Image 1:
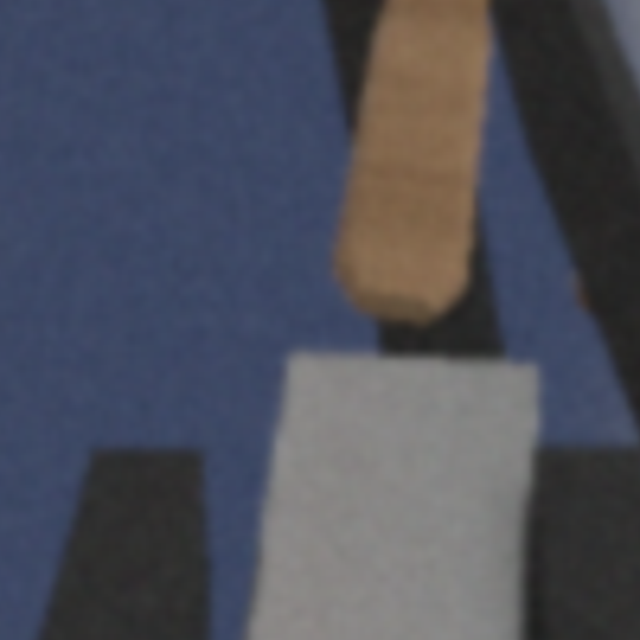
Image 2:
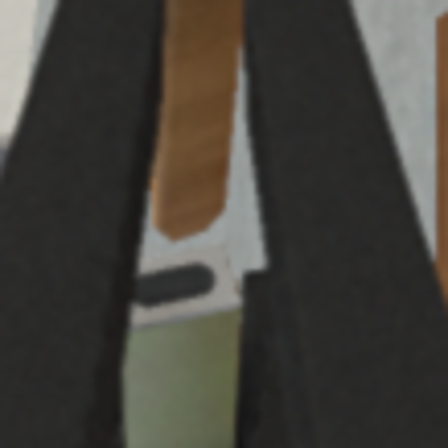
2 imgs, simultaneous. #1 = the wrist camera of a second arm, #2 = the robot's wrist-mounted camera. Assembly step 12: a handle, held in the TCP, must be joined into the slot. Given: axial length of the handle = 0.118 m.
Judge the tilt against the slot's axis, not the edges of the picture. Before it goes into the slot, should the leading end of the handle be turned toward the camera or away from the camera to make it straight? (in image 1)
away

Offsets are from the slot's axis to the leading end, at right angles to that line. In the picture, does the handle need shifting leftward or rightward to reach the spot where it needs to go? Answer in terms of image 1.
It needs shifting rightward.
